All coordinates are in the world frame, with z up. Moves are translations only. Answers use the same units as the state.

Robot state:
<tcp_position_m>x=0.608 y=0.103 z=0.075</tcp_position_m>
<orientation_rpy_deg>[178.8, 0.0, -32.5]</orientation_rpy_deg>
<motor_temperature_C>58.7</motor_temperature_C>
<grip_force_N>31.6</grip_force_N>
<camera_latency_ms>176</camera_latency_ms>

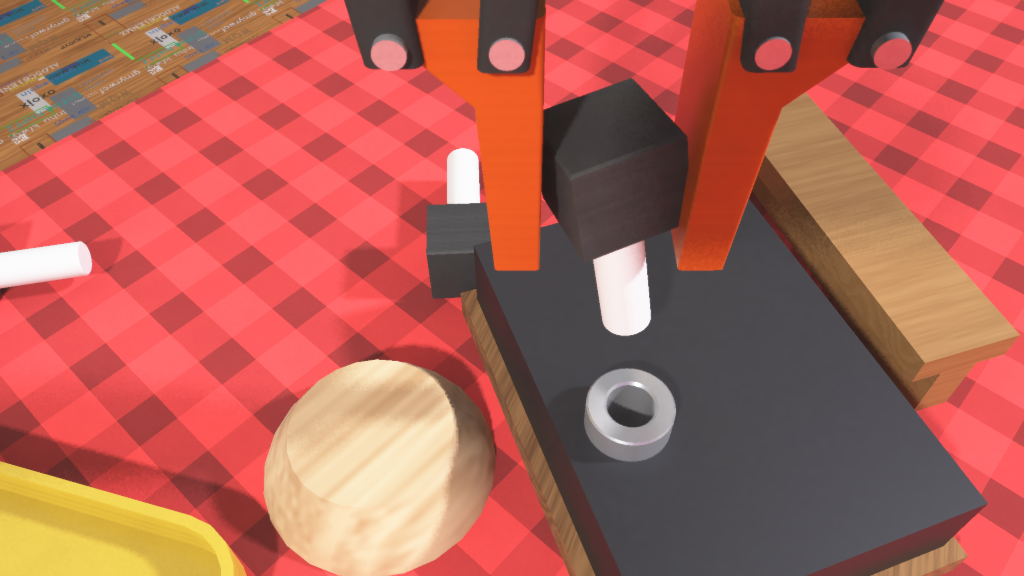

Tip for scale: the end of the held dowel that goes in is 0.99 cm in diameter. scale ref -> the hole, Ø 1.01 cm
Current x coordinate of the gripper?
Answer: 0.608

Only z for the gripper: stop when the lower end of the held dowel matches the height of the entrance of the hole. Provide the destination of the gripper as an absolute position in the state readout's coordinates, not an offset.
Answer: x=0.608 y=0.103 z=0.064
